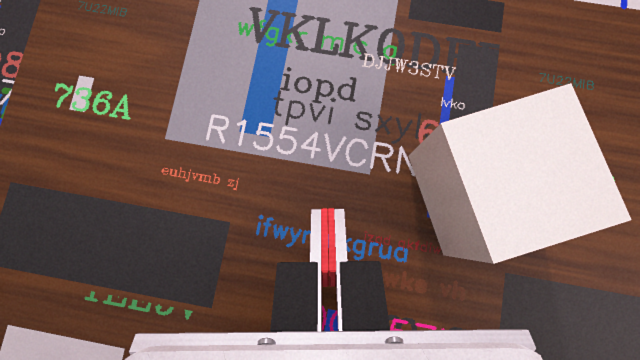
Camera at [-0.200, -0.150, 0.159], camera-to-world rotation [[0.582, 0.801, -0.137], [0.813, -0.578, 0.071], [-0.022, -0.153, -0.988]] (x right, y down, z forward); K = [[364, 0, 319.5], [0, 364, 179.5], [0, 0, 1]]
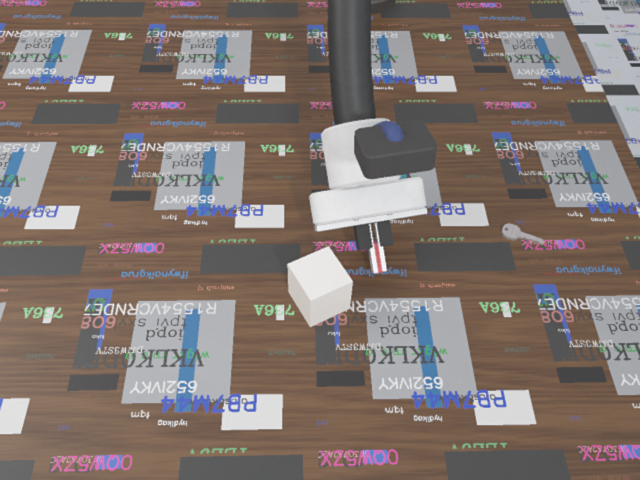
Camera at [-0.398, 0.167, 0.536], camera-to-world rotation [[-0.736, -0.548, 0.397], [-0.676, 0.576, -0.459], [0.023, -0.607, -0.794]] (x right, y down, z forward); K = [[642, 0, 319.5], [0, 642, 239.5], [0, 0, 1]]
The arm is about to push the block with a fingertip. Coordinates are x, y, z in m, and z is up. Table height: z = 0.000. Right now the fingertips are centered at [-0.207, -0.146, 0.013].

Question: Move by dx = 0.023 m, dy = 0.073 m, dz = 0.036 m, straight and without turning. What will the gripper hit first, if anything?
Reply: The block
